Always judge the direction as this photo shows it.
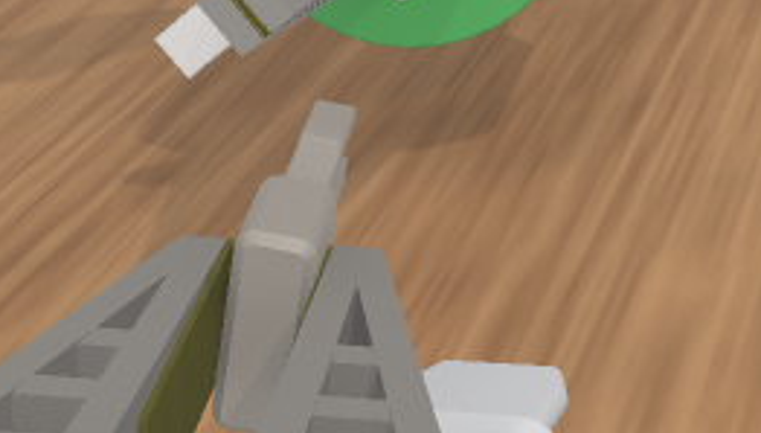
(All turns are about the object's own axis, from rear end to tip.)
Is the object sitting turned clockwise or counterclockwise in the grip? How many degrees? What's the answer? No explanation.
clockwise, 7.8 degrees
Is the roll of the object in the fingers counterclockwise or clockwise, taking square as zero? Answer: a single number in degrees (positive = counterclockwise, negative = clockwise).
-7.8
